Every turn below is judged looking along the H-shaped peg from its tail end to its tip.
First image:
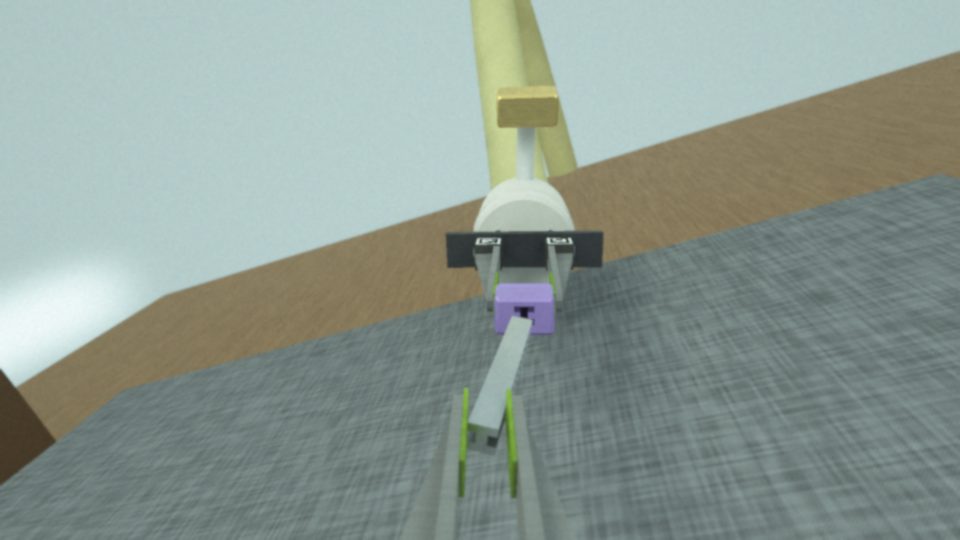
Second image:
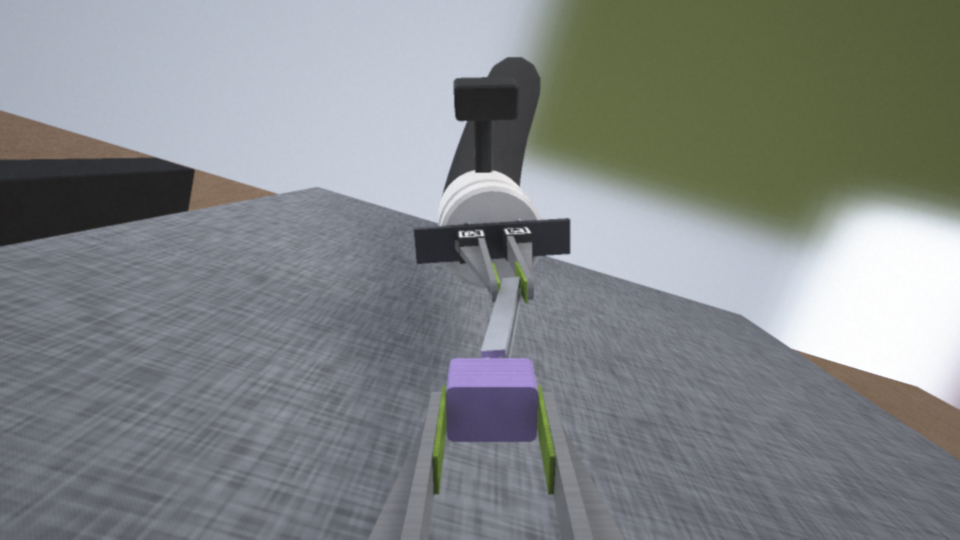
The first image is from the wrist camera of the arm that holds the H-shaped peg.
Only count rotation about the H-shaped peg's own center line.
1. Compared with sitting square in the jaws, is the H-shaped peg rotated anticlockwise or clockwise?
clockwise
